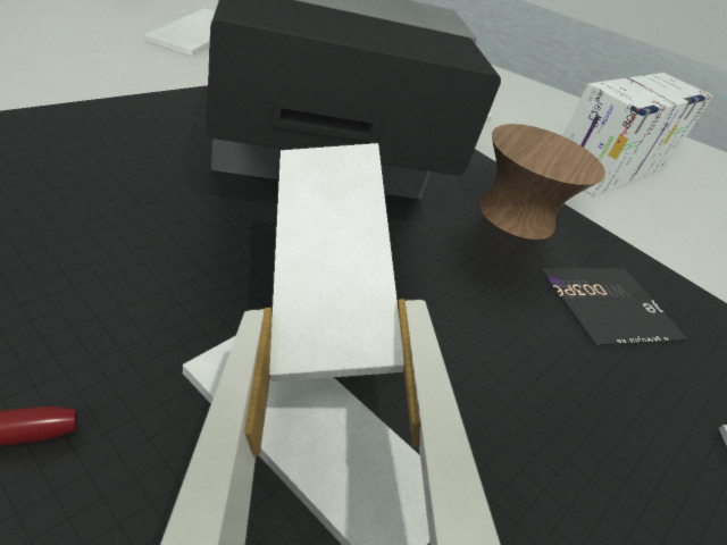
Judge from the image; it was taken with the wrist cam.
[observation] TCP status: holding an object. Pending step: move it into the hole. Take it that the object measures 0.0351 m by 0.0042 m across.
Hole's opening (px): (326, 122)
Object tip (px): (329, 151)
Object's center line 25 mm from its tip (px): (331, 200)
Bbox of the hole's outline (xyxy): [279, 108, 372, 135]
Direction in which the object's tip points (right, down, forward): [-0.06, -0.79, 0.61]
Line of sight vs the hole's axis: 26 degrees
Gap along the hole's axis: 20.3 mm
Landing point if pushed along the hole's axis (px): (326, 125)
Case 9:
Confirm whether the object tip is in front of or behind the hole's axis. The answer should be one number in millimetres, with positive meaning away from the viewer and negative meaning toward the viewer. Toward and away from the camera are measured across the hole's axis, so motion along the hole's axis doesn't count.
+1.5
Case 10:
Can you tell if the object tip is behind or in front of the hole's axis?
Behind
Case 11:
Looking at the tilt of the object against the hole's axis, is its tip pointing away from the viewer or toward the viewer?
Toward
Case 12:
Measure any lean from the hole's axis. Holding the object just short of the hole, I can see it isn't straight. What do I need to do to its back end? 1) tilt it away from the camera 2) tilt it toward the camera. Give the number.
2
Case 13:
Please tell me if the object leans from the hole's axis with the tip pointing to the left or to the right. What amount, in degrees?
3 degrees right
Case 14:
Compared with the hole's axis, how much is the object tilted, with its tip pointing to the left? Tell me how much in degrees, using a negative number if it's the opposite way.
-3
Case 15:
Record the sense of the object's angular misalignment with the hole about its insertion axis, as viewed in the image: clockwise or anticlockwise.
anticlockwise
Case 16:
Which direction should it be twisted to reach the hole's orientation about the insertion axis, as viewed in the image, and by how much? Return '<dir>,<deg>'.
clockwise,16
